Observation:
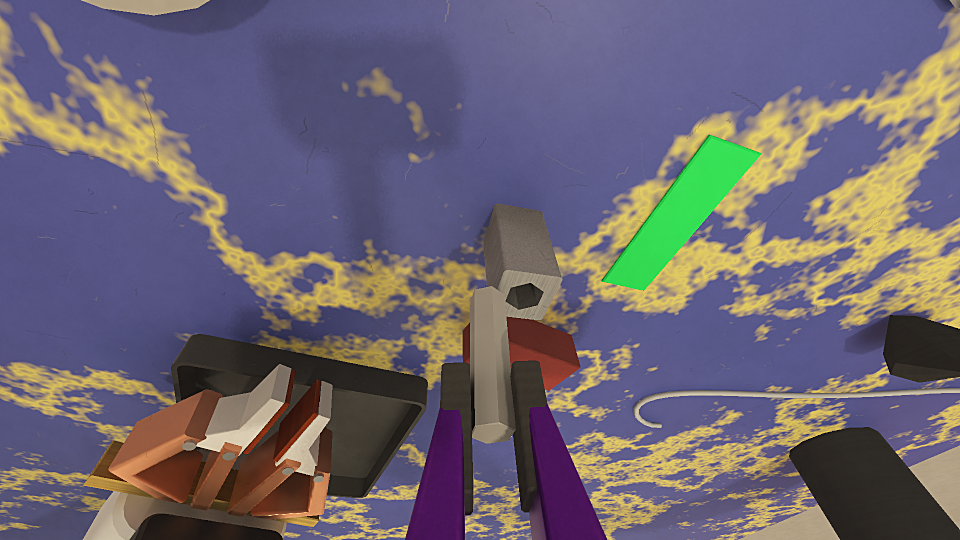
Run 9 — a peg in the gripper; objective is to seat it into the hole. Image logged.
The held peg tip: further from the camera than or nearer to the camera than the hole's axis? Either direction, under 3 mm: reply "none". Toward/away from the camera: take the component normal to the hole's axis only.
nearer
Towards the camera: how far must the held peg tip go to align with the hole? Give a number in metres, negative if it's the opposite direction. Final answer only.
-0.0047
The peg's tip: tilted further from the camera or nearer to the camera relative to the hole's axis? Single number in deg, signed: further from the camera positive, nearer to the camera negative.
0
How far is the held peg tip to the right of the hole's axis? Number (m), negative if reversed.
-0.0120
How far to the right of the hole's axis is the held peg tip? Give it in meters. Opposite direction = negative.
-0.0120
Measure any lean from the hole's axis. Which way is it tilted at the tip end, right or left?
right
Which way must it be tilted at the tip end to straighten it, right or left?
left
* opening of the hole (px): (524, 296)
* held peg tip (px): (487, 297)
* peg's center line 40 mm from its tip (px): (491, 418)
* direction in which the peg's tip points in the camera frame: [-0.01, -0.68, 0.74]
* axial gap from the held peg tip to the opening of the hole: 0.0026 m
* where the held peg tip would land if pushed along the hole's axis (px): (486, 291)
